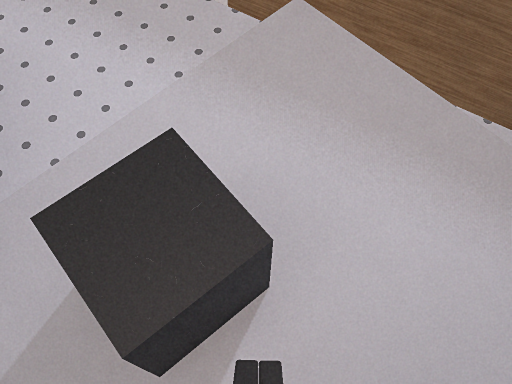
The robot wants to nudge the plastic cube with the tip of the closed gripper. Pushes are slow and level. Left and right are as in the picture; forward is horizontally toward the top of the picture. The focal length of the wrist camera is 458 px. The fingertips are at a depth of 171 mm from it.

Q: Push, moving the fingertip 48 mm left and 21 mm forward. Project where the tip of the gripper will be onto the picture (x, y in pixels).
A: (136, 320)

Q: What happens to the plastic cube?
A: It slides, and turns clockwise by about 30° (seen from above).

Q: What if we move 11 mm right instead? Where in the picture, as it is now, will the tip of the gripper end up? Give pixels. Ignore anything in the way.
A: (288, 378)

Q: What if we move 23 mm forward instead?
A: (258, 315)
